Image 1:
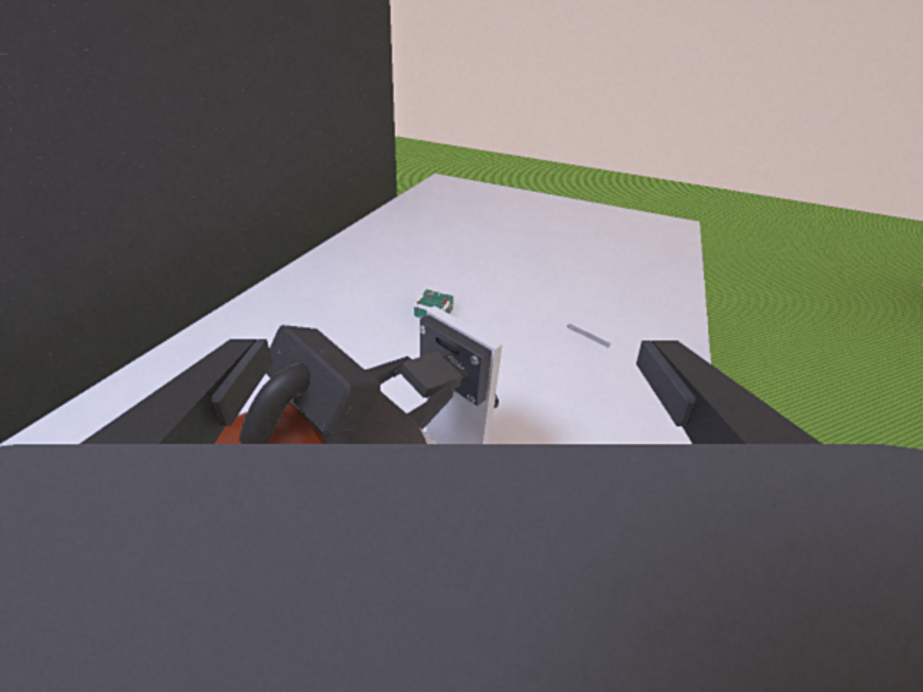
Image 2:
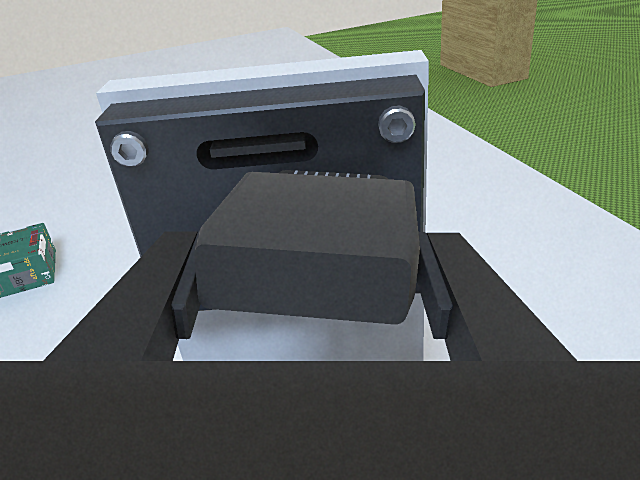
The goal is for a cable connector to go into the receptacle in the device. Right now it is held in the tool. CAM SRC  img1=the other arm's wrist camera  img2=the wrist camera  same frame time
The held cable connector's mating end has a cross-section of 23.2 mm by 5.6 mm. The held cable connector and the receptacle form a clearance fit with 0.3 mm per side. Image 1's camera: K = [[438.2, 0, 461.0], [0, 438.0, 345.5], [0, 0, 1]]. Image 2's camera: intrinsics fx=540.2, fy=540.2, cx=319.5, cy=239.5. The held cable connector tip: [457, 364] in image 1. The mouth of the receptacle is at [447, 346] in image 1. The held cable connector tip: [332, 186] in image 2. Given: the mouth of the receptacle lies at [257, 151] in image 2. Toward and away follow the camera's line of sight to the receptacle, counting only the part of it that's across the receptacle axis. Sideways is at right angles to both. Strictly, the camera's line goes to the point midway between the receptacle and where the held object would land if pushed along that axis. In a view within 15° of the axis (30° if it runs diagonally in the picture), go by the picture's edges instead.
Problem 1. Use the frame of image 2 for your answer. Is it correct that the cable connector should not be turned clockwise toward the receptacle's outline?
Yes
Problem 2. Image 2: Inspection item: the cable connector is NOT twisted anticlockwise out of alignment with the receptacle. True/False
True
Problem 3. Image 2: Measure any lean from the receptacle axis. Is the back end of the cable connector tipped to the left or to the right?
left
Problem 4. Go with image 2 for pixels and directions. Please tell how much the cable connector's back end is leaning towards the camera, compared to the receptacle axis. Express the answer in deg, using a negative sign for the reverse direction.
8
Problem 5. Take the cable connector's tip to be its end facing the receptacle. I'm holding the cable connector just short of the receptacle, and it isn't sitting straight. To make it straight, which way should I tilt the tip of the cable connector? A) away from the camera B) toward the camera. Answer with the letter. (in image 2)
B
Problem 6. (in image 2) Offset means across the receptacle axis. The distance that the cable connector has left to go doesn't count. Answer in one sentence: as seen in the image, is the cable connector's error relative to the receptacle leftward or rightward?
Its error is rightward.
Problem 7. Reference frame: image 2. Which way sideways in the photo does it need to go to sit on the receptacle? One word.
left
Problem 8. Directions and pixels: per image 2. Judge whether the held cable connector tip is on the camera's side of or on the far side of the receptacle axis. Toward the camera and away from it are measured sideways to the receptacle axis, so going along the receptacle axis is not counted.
far side
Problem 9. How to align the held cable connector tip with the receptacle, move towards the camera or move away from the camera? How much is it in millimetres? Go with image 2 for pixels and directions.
4.7 mm towards
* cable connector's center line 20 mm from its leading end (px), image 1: [436, 372]
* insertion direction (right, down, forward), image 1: [0.66, -0.43, 0.61]
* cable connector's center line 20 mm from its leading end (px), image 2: [319, 225]
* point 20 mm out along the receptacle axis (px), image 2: [246, 201]
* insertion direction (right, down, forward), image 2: [-0.01, -0.55, 0.84]
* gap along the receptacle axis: 3.4 mm
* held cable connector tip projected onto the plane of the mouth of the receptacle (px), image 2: [332, 177]
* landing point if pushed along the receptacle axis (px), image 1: [460, 362]
